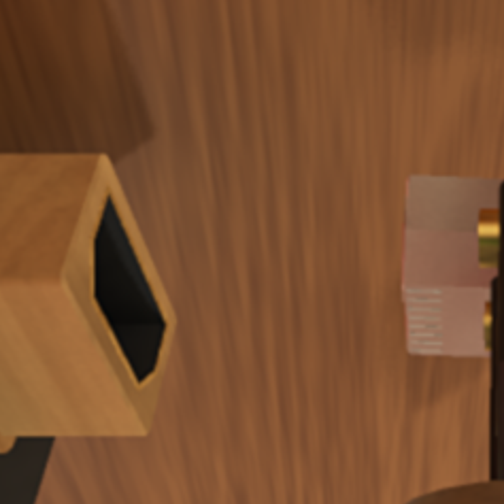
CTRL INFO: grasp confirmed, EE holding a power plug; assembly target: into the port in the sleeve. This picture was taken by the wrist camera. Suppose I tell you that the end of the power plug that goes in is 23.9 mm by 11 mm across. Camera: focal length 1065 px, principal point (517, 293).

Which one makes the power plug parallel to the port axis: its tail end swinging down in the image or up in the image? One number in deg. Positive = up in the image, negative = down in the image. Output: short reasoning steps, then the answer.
Tip at (408, 277)
10 mm back along its center line: (498, 280)
If it were straight, that would be at (498, 277)
The difference has a component of 3.3 px down in the image
At about 8.99 px/mm, that's 3.3 / 8.99 = 0.4 mm
Its tail end leans asin(0.4 / 10) = 2° that way, so its tip points up in the image
=> 2

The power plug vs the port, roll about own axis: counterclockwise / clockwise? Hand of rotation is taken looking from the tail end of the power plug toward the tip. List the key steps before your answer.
Across its tip, its midline runs from (404, 321) to (411, 235)
Matched to the port, that would run from (404, 317) to (411, 239)
So it's rolled about 10° counterclockwise
=> Counterclockwise

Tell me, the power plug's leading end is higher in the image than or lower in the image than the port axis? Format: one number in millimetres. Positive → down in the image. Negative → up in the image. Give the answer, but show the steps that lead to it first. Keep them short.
Tip at (408, 277), port at (128, 302)
Gap along the axis ≈ 33.0 mm
Pushed straight in, it lands at (111, 277)
Its miss has a component of 24.9 px up in the image
Scale that way ≈ 8.81 px/mm
Offset = 24.9 / 8.81 = 2.8 mm
=> -2.8

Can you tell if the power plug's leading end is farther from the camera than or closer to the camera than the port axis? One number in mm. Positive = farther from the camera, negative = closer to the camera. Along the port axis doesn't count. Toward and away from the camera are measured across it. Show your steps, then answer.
Tip at (408, 277), port at (128, 302)
Gap along the axis ≈ 33.0 mm
Pushed straight in, it lands at (111, 277)
Its miss has a component of 17.4 px closer to the camera
Scale that way ≈ 3.29 px/mm
Offset = 17.4 / 3.29 = 5.3 mm
=> -5.3

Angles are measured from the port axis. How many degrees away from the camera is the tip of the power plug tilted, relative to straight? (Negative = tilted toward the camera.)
-2°

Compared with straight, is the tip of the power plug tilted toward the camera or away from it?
The tip is tilted 2° toward the camera.
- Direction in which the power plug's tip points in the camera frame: [-1.00, -0.04, -0.04]
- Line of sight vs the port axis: 70°
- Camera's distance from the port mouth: 13.2 cm
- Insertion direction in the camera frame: [-1.00, 0.00, 0.00]
